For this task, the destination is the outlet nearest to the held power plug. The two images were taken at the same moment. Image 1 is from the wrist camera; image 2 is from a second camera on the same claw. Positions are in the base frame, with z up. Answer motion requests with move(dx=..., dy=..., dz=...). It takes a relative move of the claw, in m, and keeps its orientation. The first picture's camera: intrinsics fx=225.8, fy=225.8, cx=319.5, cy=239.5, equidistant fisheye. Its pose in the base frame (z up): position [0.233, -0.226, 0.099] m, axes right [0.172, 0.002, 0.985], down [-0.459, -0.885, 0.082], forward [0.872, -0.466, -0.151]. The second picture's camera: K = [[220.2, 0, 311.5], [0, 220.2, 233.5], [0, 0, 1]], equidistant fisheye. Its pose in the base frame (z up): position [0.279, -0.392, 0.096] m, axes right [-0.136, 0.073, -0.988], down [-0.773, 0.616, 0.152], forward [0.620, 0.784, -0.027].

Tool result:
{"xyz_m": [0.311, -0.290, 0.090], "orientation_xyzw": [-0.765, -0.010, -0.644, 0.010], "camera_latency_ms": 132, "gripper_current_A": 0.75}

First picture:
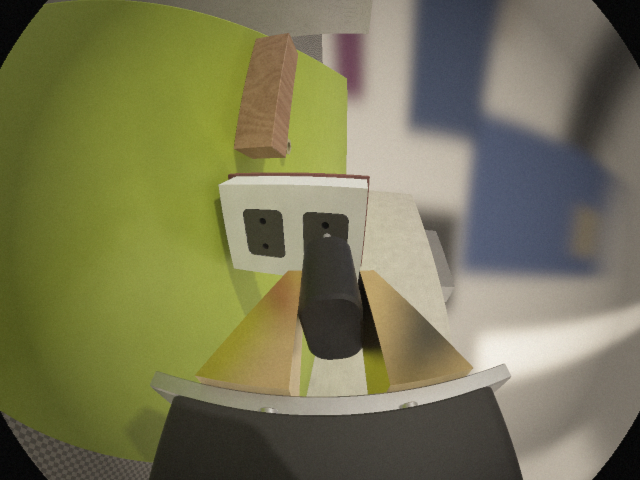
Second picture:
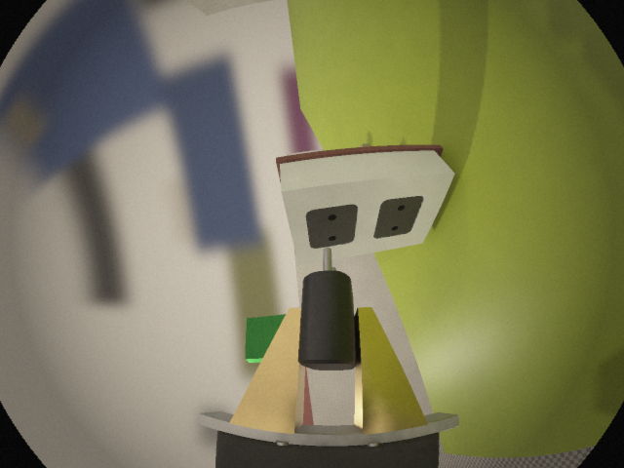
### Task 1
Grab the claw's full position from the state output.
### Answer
[0.311, -0.290, 0.090]
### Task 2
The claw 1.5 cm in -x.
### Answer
move(dx=-0.015, dy=0.000, dz=0.000)
